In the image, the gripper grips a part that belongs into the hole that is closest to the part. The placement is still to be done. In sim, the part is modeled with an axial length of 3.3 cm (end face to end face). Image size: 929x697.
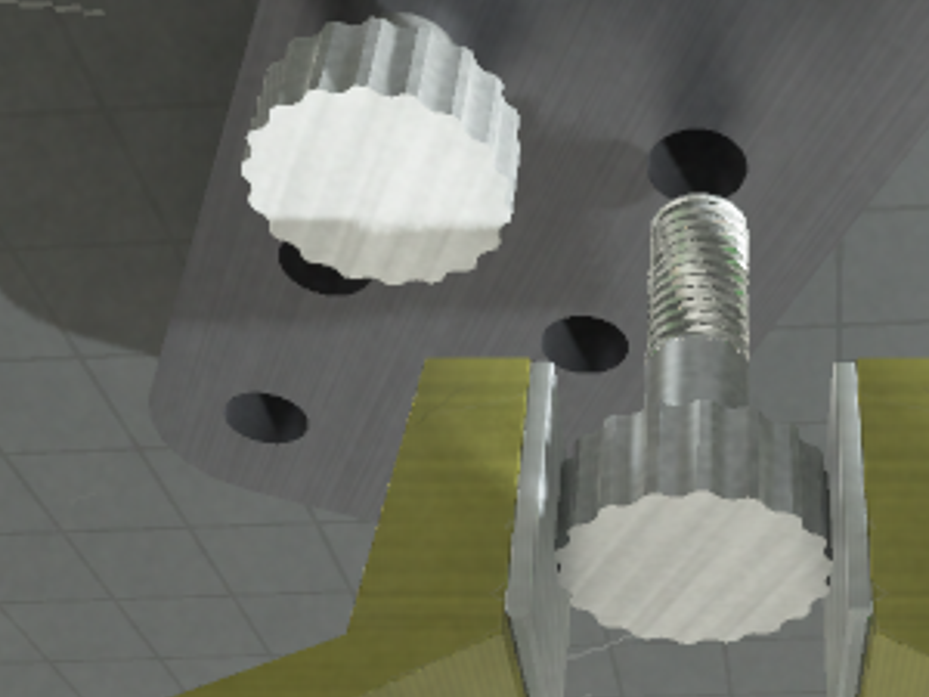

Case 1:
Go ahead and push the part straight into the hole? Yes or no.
Yes. It's lined up and straight, so push it straight in.
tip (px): (699, 226)
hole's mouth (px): (697, 168)
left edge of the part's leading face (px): (652, 225)
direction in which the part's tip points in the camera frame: [0.00, -0.80, 0.60]
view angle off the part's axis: 44 degrees
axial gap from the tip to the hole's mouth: 7.1 mm
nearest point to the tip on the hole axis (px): (695, 226)
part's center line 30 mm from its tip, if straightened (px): (694, 531)
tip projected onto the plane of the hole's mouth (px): (700, 168)
